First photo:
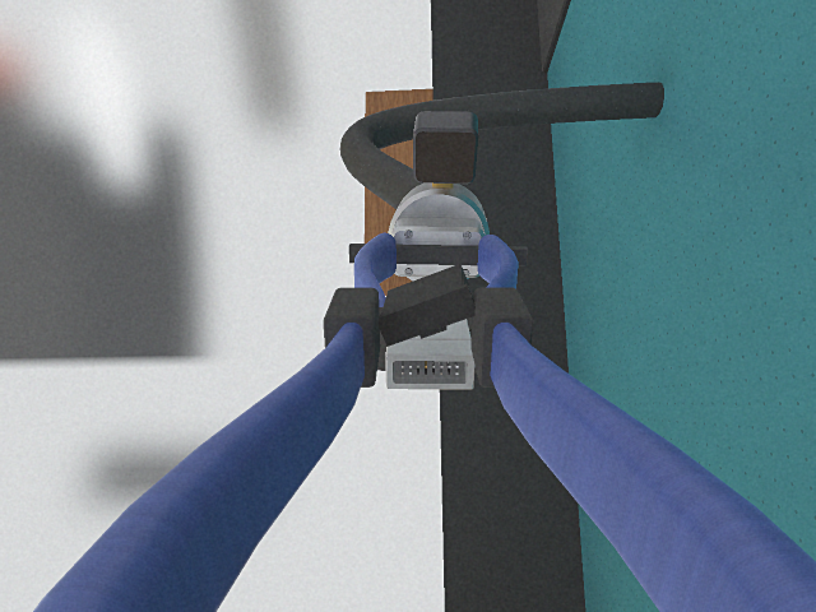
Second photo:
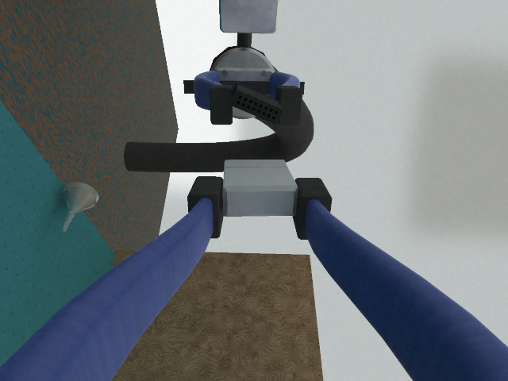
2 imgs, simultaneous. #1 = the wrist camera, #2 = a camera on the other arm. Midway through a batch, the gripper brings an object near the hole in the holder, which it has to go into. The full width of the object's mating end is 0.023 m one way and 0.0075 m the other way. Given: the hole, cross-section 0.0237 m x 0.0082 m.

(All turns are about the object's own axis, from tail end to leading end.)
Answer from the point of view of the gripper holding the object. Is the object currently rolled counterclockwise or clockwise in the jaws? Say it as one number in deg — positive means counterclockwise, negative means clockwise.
22
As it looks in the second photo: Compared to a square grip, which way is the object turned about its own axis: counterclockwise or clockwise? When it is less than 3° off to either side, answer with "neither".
clockwise
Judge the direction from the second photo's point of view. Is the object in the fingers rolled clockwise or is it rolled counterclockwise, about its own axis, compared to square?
clockwise
